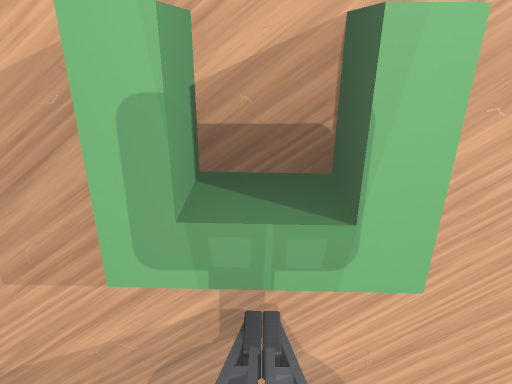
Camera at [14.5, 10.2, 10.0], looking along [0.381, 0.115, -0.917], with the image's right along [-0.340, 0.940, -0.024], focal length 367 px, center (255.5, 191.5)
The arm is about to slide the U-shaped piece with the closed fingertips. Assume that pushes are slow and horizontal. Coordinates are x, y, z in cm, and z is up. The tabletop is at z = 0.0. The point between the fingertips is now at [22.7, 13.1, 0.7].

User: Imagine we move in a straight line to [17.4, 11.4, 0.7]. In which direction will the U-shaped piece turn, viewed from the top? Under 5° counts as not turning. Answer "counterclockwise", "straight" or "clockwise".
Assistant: straight
